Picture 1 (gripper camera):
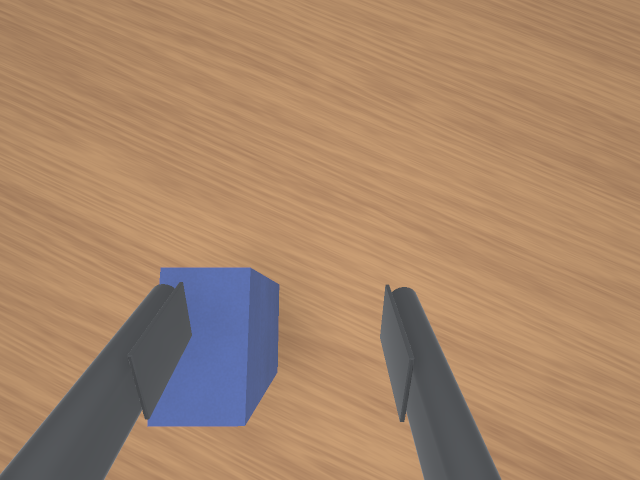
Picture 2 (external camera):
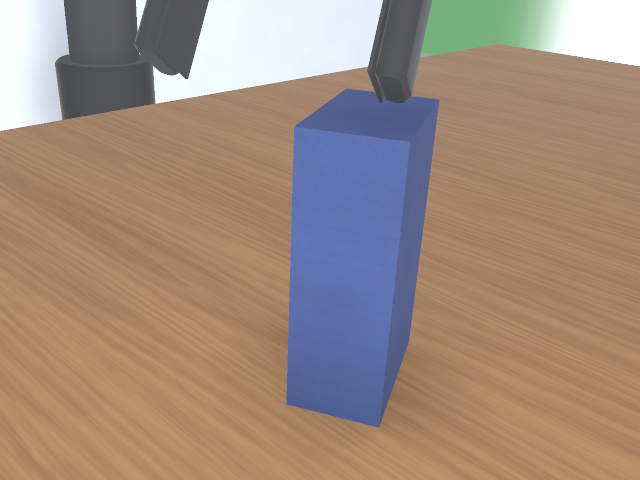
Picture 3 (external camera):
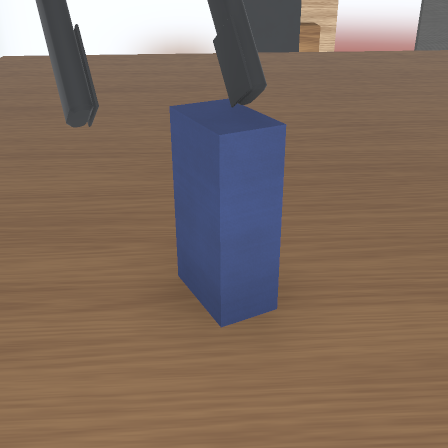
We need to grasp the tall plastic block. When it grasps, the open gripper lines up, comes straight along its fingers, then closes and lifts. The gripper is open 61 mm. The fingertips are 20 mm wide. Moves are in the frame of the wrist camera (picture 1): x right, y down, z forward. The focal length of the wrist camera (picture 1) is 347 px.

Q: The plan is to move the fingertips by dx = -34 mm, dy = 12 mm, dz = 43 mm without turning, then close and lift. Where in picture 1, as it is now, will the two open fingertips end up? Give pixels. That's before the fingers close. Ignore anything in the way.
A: (147, 316) and (287, 318)

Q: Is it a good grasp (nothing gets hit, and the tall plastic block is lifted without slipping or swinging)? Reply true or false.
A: true

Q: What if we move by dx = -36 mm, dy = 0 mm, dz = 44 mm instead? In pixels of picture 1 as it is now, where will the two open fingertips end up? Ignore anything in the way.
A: (144, 289) and (283, 291)

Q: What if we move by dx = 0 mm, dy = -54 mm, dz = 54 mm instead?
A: (231, 170) and (361, 172)

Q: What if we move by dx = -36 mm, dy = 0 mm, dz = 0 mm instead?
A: (71, 309) and (266, 311)

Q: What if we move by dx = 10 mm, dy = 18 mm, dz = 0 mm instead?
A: (219, 367) and (413, 369)
